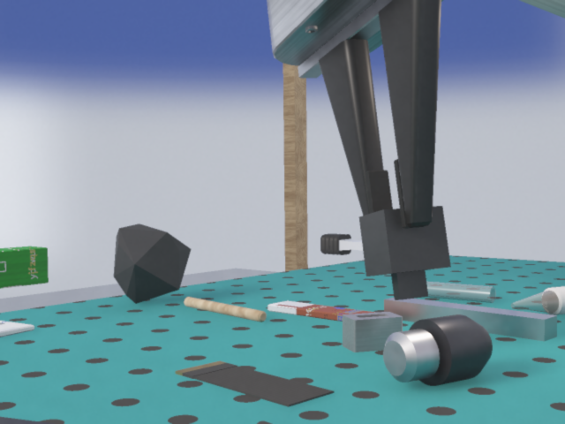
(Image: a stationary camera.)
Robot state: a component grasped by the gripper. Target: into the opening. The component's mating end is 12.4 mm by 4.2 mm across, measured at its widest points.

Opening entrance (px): (372, 315)
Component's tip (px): (411, 298)
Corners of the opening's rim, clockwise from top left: (354, 315), (384, 313), (389, 315), (359, 317)
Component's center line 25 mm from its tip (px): (402, 232)
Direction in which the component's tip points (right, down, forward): [0.11, 0.99, -0.11]
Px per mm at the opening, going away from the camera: 0.4
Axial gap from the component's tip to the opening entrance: 9.8 mm
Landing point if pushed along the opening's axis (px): (411, 324)
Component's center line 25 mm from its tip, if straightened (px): (411, 232)
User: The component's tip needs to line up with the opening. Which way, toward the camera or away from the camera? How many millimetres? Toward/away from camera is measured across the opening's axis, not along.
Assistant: Hard to tell from this view: probably between 16.0 mm away and 26.0 mm away. A closer look or another angle would help.
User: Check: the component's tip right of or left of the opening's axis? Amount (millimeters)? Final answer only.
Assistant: Right, 15.2 mm
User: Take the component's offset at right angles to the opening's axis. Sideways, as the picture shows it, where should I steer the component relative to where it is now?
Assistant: Further left
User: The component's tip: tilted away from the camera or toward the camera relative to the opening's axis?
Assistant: Toward
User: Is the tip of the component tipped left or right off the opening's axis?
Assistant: Right
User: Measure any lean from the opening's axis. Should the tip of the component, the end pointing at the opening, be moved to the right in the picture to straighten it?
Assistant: No
